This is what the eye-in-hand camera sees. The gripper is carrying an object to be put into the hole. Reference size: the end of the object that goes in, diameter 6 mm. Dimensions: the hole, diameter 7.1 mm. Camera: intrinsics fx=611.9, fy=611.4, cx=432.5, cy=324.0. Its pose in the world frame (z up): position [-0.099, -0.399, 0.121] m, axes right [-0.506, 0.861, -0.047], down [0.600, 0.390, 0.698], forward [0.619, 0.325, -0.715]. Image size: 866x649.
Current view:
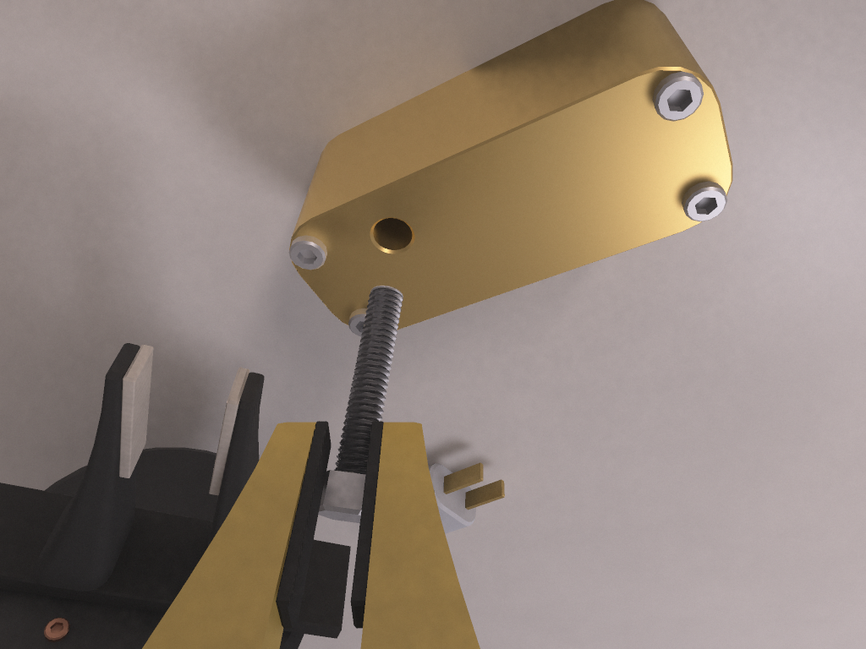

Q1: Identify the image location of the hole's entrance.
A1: (392, 236)

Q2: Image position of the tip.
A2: (387, 293)

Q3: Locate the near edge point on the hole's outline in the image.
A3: (394, 220)

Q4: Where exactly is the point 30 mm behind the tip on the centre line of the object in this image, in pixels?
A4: (355, 463)

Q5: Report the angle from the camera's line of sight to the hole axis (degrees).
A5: 37 degrees

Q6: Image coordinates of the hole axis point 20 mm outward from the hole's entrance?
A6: (380, 311)

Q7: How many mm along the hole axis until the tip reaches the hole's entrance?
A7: 10 mm

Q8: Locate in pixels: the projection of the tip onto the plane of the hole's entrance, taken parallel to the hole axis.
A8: (392, 256)

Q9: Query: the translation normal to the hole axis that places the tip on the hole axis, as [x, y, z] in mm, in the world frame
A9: [-4.1, -2.2, 0.0]

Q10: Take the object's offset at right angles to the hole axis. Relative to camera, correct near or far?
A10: Near

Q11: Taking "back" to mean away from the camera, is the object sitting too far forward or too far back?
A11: too far back

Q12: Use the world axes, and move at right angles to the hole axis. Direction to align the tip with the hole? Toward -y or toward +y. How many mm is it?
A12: -y, 2 mm

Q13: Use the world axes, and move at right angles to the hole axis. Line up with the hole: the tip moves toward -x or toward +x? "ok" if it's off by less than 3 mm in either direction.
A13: -x

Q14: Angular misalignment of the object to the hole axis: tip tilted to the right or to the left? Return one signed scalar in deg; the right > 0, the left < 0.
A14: +2

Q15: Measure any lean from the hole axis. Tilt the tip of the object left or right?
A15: Left

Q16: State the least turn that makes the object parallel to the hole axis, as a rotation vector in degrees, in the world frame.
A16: [5, -19, 0]

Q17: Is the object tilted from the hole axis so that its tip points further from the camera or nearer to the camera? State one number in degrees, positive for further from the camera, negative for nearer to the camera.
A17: -20
